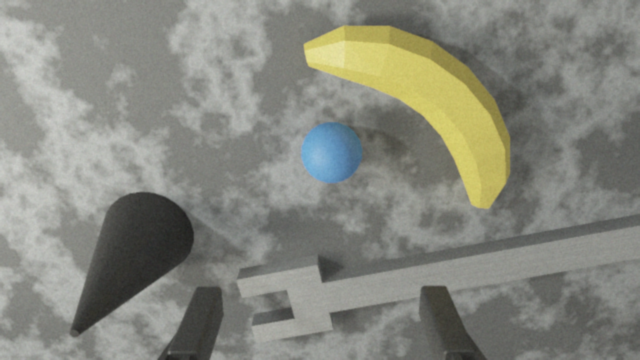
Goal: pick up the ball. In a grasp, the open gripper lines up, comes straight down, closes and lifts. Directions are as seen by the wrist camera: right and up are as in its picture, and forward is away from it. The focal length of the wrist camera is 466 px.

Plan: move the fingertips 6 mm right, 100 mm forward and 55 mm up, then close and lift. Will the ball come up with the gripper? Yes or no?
Yes

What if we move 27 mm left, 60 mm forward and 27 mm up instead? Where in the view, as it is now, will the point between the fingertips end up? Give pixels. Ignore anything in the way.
(265, 212)

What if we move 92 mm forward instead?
(320, 257)

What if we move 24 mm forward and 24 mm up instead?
(321, 227)
